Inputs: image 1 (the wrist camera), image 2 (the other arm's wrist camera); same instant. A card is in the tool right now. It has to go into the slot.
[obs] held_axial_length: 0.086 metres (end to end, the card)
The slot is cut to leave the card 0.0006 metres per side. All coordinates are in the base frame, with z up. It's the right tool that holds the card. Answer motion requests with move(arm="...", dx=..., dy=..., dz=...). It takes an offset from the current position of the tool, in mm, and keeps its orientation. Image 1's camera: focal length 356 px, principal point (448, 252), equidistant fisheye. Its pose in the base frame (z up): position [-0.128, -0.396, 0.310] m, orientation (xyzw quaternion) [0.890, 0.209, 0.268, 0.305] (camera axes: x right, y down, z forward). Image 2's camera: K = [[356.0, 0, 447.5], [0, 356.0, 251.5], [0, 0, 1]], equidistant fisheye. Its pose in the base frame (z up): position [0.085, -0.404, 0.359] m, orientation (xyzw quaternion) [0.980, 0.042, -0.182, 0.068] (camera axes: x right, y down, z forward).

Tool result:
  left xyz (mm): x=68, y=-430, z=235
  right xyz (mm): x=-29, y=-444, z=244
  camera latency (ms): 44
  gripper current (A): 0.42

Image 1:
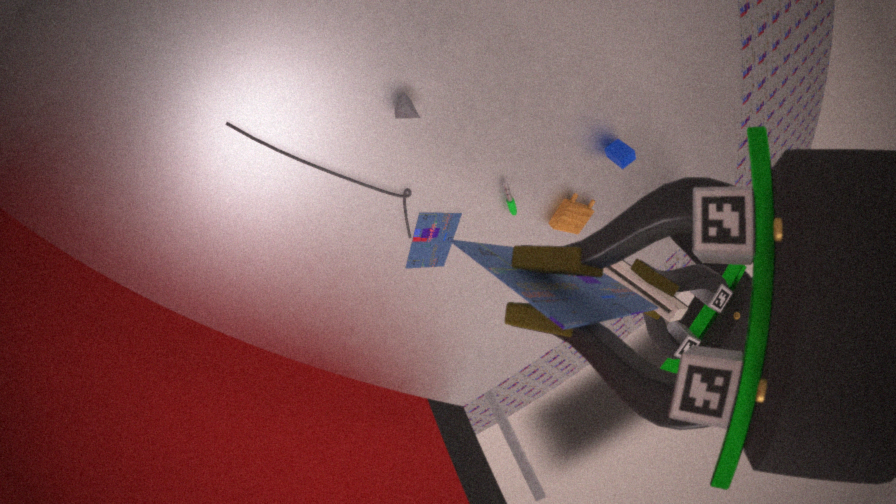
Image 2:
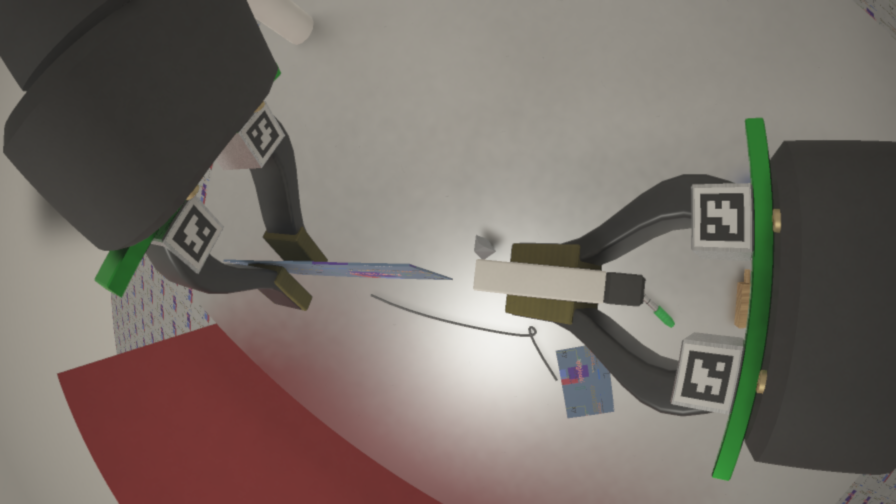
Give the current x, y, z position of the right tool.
x=-29, y=-444, z=244

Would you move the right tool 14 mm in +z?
move(arm="right", dx=0, dy=0, dz=14)
